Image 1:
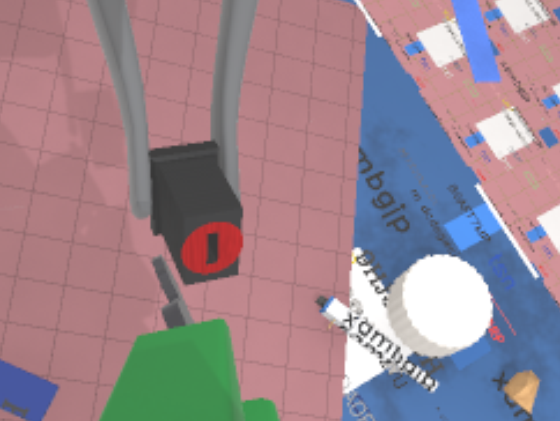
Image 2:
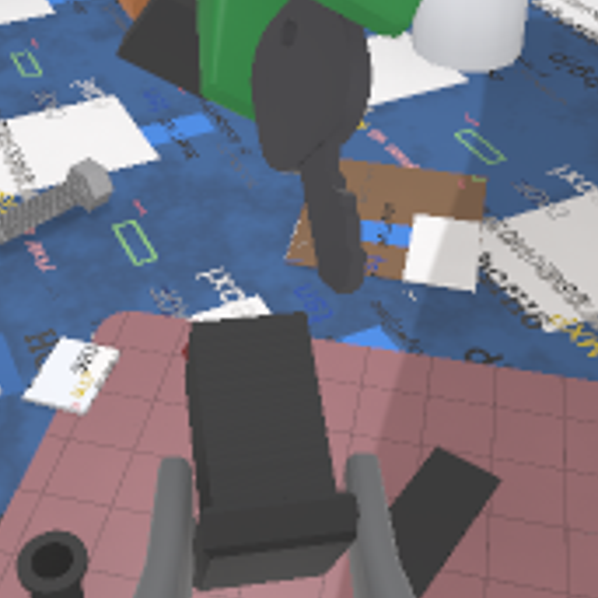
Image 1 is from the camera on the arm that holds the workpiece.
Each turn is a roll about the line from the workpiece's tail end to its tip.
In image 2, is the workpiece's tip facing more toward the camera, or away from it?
toward
